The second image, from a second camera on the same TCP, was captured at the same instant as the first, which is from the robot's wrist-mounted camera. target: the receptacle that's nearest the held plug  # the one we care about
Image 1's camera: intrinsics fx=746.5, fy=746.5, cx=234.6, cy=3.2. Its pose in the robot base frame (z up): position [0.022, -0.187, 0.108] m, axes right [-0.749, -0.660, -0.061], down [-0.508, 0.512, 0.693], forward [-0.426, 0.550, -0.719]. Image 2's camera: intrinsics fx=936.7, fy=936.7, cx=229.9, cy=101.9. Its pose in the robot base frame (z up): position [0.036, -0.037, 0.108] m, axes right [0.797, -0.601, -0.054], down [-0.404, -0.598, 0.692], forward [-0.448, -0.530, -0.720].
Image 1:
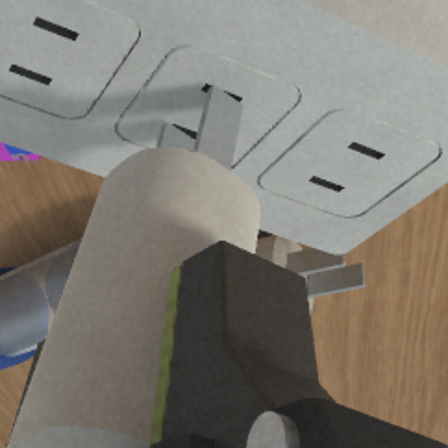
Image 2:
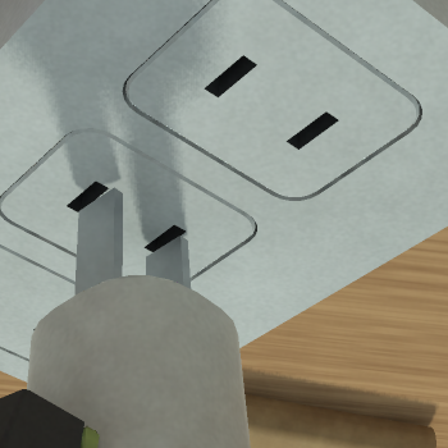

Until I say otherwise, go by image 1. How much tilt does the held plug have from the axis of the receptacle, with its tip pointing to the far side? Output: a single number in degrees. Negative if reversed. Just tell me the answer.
+6.7
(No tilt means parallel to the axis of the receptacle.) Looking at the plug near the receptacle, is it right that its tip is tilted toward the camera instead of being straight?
No
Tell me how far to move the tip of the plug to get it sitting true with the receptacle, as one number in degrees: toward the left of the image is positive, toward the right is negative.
5.4°
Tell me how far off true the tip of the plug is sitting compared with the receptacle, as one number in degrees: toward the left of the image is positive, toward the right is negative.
-5.4°
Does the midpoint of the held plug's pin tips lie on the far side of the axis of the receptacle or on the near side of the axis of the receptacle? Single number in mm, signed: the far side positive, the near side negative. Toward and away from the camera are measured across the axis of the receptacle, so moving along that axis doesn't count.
-1.0
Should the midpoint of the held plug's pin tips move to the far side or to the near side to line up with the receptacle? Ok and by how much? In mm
far side, 1.0 mm
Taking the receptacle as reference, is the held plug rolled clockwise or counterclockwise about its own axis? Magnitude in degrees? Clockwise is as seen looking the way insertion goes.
clockwise, 10.8 degrees
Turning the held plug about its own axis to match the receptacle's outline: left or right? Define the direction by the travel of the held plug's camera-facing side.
left
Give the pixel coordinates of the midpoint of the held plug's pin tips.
(202, 114)
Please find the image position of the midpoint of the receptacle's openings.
(204, 114)
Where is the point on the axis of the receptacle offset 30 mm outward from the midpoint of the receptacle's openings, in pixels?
(185, 284)
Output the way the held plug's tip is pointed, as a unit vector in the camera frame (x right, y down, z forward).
[0.14, -0.59, 0.79]
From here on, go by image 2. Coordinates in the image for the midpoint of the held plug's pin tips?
(134, 224)
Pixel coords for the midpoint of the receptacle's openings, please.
(127, 218)
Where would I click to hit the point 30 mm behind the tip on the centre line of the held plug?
(136, 432)
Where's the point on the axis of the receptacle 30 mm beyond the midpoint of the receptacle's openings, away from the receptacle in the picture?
(90, 432)
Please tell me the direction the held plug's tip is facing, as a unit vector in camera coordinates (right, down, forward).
[-0.09, -0.65, 0.76]
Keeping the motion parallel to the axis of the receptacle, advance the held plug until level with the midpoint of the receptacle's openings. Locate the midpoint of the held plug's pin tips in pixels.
(135, 219)
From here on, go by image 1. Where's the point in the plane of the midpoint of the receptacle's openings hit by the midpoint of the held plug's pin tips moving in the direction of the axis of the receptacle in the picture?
(202, 110)
